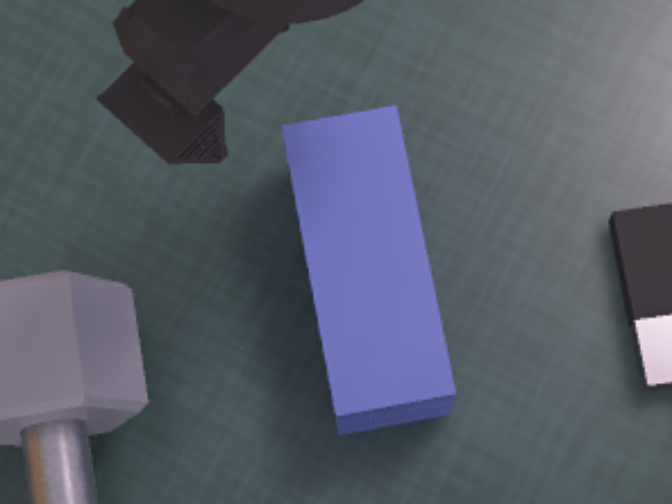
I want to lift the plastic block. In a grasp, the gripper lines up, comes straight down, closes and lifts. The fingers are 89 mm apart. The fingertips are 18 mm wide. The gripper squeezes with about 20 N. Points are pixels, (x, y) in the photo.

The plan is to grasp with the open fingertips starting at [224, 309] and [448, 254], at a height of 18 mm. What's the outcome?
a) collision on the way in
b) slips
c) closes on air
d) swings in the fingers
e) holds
e
